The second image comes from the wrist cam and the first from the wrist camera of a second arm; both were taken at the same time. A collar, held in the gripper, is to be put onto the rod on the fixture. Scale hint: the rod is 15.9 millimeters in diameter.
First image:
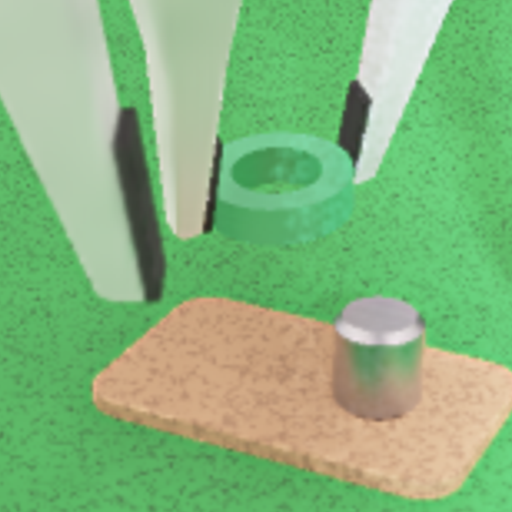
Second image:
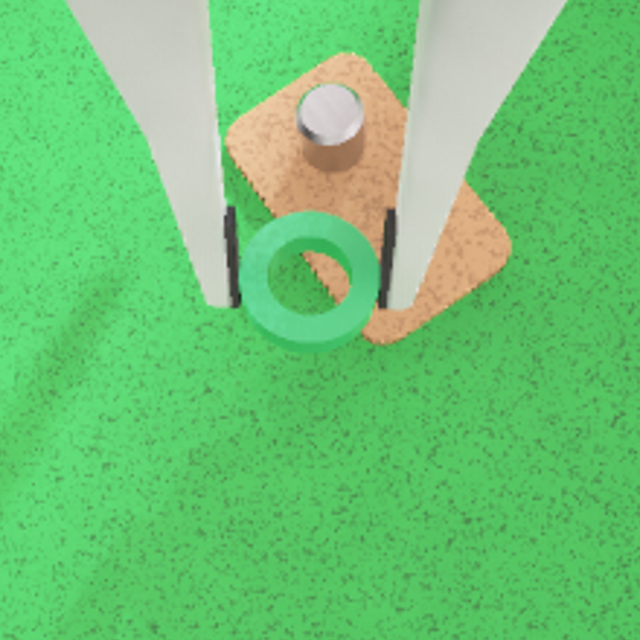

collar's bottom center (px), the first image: (279, 206)
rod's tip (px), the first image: (379, 314)
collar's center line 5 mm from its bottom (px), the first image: (277, 183)
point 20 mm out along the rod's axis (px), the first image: (383, 208)
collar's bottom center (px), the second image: (309, 289)
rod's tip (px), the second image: (329, 110)
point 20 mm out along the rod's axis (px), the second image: (322, 60)
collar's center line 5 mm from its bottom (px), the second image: (309, 280)
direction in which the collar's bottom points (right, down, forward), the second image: [0.02, 0.30, 0.95]
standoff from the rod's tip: 1.8 mm
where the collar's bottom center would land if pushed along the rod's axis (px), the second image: (310, 291)
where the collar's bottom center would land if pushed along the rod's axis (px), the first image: (279, 214)
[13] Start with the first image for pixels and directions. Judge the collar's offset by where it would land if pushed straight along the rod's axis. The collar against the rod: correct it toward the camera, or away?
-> toward the camera
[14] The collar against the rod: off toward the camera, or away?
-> away
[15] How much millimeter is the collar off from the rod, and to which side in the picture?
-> 18.6 mm to the left
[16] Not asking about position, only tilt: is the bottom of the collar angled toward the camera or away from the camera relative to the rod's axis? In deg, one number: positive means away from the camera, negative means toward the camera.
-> 6
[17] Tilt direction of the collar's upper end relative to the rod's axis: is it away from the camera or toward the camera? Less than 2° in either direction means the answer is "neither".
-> toward
